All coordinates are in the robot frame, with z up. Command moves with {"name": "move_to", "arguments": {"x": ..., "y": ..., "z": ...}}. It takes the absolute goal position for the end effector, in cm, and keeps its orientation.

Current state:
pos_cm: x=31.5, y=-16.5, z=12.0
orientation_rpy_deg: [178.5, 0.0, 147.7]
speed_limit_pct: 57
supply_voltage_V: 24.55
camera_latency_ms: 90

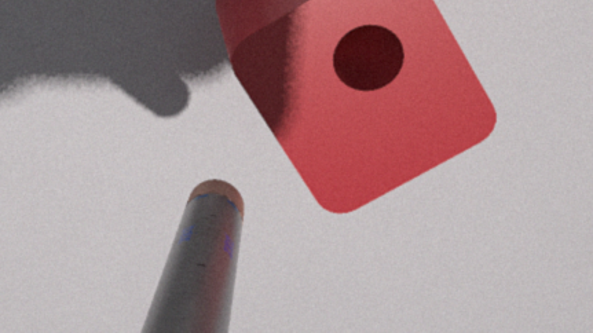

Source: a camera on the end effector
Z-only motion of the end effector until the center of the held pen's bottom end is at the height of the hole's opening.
{"name": "move_to", "arguments": {"x": 31.5, "y": -16.5, "z": 11.0}}
